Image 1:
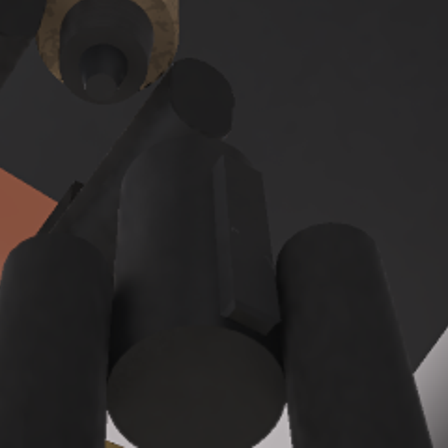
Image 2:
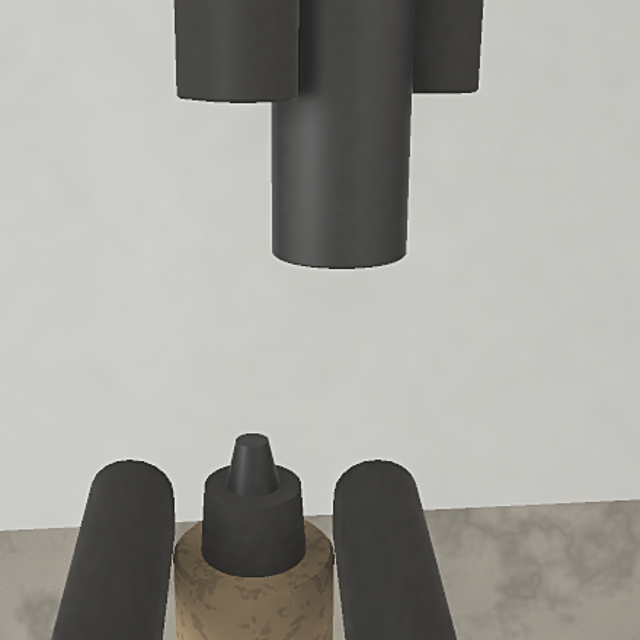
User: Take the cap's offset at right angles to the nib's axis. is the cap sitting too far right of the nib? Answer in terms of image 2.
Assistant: yes

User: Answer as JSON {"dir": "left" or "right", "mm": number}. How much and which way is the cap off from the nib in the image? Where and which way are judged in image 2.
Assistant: {"dir": "right", "mm": 11.8}

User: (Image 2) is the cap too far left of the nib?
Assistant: no

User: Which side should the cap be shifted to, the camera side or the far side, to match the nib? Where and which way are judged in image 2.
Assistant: The camera side, 5.5 mm.

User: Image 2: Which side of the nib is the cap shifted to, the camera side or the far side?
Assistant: The far side, 5.5 mm.
